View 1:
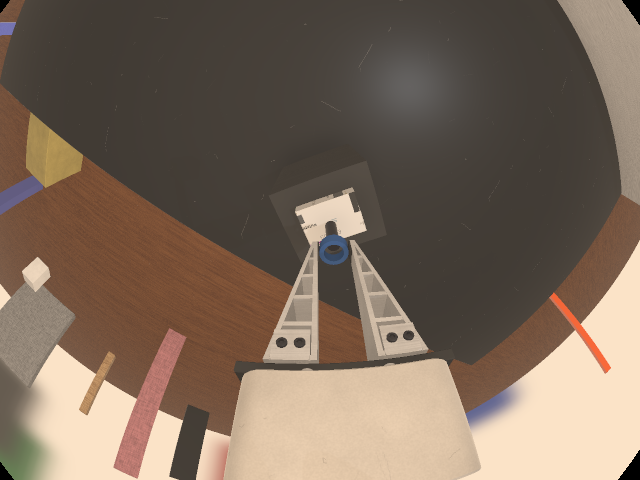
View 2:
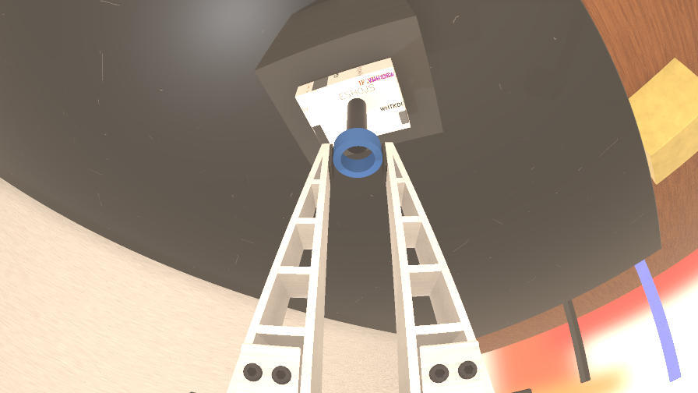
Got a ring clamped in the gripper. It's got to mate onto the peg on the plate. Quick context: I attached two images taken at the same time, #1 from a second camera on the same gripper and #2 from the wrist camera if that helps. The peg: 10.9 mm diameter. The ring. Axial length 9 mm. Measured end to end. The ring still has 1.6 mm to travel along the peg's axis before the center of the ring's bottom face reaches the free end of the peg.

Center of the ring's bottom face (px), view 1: (333, 246)
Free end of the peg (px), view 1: (333, 245)
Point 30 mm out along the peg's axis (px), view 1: (336, 267)
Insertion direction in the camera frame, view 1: [-0.01, -0.49, 0.87]
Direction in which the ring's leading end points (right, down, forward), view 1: [0.02, -0.52, 0.85]
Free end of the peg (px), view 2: (356, 145)
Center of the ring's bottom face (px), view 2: (357, 147)
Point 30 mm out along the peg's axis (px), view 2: (356, 190)
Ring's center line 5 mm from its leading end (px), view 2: (357, 153)
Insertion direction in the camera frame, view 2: [0.02, -0.75, 0.66]
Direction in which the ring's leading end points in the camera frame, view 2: [-0.01, -0.73, 0.69]
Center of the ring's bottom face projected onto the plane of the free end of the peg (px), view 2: (357, 145)
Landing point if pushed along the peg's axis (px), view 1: (333, 245)

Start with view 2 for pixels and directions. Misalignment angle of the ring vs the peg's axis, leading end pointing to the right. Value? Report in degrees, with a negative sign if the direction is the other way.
-2

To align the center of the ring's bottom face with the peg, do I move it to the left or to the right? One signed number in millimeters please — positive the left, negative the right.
0.2

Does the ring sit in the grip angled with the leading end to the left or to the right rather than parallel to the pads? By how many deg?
1° left

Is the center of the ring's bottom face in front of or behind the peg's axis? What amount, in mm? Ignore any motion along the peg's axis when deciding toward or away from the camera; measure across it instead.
0.0 mm

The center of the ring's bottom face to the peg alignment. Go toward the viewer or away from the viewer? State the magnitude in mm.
0.0 mm
